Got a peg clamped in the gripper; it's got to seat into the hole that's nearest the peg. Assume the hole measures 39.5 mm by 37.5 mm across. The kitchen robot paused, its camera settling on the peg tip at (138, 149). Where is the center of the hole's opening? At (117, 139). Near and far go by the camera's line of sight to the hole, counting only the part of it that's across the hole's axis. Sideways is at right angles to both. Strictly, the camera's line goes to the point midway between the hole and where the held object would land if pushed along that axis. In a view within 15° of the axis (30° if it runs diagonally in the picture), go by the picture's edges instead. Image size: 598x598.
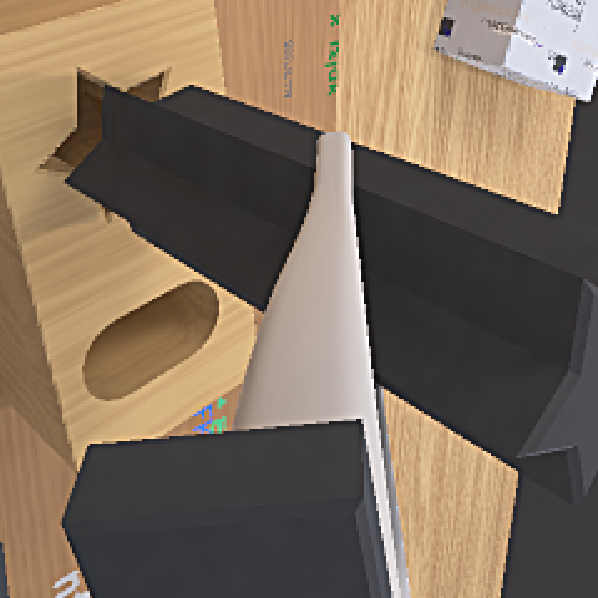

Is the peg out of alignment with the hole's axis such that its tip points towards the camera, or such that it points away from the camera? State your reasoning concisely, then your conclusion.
Tip at (138, 149)
50 mm back along its center line: (269, 213)
If it were straight, that would be at (275, 217)
The difference has a component of 6.9 px towards the camera
At about 3.39 px/mm, that's 6.9 / 3.39 = 2.0 mm
Its tail end leans asin(2.0 / 50) = 2° that way, so its tip points away from the camera
Answer: away

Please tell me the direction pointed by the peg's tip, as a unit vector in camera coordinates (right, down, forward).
[-0.68, -0.23, 0.69]

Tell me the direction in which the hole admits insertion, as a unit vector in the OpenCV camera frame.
[-0.70, -0.25, 0.66]

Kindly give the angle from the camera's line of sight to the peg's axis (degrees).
35°

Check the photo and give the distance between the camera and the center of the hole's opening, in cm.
21.9 cm

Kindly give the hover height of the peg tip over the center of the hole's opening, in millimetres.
9.4 mm

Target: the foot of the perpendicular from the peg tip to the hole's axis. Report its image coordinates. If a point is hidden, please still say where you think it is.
(138, 149)

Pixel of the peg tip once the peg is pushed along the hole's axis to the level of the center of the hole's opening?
(118, 139)
